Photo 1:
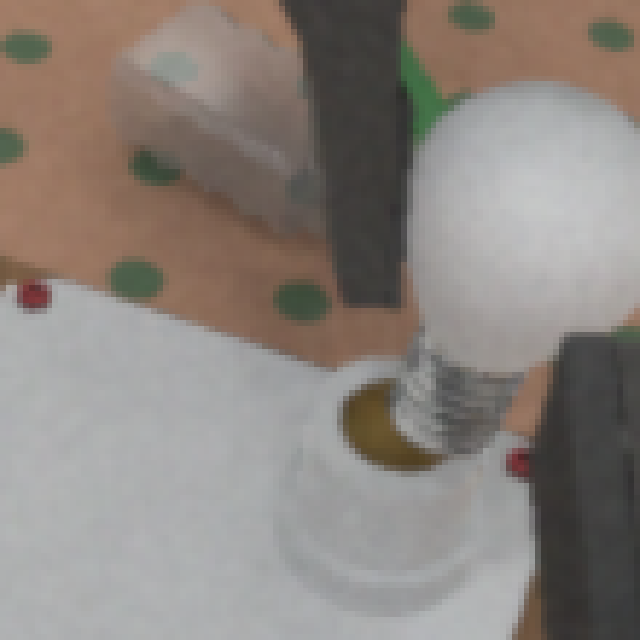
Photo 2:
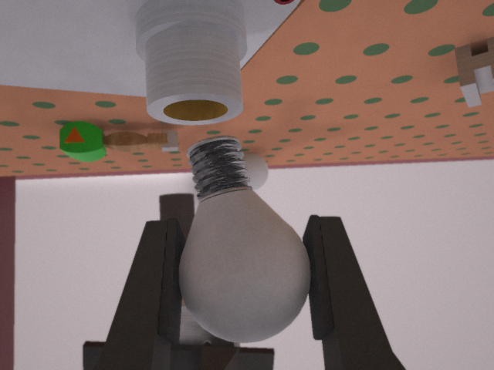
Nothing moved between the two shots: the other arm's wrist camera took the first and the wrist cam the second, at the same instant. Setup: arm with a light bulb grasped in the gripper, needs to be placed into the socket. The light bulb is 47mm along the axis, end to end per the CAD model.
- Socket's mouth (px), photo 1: (399, 425)
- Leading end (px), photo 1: (440, 418)
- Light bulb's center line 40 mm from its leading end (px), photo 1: (561, 158)
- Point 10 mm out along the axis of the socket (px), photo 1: (412, 371)
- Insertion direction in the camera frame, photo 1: [-0.11, 0.73, 0.67]
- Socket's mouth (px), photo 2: (195, 111)
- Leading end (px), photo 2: (213, 146)
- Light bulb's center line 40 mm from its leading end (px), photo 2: (254, 308)
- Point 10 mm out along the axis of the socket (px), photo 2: (198, 152)
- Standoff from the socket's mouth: 7.5 mm
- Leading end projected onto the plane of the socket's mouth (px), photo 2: (211, 117)
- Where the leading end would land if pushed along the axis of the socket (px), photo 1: (430, 458)

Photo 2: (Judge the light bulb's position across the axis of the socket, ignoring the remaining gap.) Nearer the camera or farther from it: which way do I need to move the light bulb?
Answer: Nearer the camera.

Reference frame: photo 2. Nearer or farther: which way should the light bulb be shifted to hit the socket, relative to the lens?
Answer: Nearer

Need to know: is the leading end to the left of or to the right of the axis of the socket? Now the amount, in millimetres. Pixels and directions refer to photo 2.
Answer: Right, 3.7 mm

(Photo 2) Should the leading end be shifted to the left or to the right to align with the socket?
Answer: Left

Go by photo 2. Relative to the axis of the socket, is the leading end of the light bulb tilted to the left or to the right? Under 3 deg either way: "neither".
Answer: Left

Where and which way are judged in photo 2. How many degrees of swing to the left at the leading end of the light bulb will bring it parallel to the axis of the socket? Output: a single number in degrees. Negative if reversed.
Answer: -10.0

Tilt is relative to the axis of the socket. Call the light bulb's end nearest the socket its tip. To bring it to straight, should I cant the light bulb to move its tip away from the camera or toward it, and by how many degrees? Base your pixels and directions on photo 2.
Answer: Tip toward the camera, 7.0°

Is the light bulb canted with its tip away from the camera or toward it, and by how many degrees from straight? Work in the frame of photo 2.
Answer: Tip away from the camera, 7.0°
